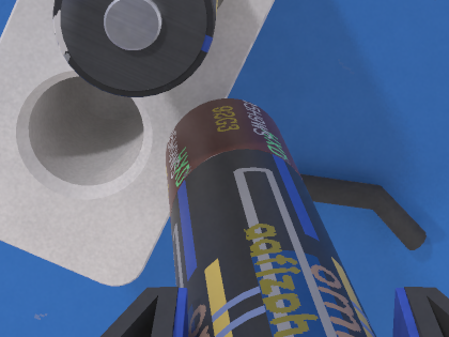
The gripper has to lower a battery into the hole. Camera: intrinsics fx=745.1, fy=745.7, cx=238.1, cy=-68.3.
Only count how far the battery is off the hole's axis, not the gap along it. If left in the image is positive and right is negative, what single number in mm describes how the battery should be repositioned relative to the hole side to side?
+25 mm
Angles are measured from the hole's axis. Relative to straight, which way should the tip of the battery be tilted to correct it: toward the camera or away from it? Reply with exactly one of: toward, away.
toward
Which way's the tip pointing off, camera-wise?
Away from the camera.
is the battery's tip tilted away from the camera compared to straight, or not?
yes
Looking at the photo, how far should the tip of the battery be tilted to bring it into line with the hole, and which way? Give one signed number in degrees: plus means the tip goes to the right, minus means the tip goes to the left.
7°
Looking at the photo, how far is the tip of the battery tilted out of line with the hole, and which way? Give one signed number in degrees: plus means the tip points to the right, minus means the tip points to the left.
-7°
